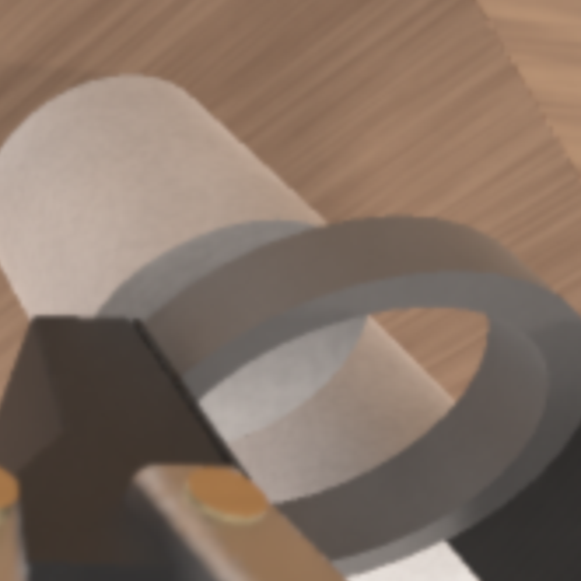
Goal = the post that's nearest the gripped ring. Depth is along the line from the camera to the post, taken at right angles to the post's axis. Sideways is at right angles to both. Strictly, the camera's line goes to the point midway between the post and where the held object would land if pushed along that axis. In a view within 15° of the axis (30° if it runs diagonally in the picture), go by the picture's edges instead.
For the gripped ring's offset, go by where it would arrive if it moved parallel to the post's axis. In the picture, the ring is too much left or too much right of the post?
Too much right
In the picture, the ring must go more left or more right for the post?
More left
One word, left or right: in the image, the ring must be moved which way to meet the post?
left
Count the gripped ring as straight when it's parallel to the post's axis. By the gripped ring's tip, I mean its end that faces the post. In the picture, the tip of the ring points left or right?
right
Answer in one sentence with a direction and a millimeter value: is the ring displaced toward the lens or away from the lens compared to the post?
It is displaced 8 mm away from the lens.
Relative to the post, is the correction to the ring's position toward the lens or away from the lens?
Toward the lens
